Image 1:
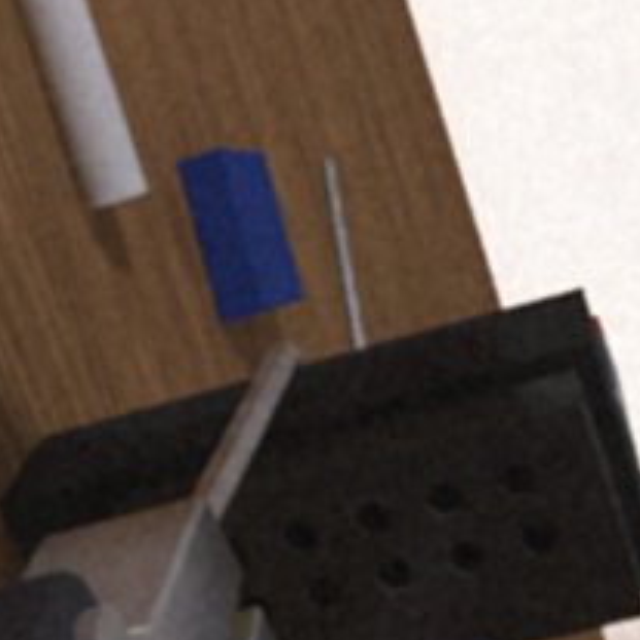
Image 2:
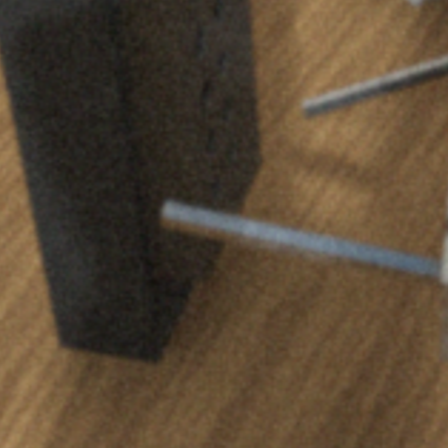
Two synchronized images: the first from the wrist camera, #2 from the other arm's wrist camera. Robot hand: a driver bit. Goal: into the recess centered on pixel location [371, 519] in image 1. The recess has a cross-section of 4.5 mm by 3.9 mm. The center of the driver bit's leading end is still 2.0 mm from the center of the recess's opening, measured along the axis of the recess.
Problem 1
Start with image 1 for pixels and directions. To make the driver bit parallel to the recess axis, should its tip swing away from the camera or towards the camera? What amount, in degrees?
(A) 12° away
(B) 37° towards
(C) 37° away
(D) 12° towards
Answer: A

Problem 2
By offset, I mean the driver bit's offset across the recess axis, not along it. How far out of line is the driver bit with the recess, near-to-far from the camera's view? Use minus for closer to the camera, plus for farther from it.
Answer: -20.3 mm

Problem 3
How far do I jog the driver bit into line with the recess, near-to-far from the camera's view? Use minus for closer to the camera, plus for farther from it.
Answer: +20.3 mm

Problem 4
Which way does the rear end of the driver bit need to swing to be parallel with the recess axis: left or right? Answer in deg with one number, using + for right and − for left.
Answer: 7

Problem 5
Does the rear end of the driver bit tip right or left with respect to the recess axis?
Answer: left

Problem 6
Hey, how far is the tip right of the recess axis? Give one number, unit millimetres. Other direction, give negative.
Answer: -14.5

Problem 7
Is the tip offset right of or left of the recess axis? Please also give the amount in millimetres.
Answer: 14.5 mm left

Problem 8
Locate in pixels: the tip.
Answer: (286, 353)

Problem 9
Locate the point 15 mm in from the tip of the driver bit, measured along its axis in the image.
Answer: (243, 437)

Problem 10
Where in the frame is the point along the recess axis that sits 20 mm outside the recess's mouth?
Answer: (354, 625)

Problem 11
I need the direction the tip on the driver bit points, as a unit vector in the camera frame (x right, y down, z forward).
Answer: [0.19, -0.45, 0.87]

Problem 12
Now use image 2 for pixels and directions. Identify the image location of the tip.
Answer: (164, 212)

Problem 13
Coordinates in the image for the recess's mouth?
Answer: (206, 94)

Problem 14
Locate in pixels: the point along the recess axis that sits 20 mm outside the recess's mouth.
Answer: (336, 112)

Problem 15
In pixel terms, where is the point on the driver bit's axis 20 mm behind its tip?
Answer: (307, 244)

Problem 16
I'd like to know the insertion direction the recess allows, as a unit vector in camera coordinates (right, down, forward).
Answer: [-0.98, -0.14, 0.15]

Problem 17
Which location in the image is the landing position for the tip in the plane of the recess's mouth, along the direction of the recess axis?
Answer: (151, 210)

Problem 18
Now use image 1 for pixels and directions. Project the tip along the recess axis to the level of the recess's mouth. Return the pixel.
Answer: (289, 345)

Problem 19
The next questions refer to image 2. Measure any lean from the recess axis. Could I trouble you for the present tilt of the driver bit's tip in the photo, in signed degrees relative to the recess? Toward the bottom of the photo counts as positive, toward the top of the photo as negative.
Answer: -4°

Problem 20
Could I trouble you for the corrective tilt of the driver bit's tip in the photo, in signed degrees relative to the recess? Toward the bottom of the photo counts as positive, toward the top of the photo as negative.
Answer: +4°

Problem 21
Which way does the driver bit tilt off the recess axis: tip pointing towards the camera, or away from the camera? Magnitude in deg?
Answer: 13° towards

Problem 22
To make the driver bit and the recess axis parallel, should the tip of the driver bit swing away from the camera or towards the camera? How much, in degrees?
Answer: 13° away
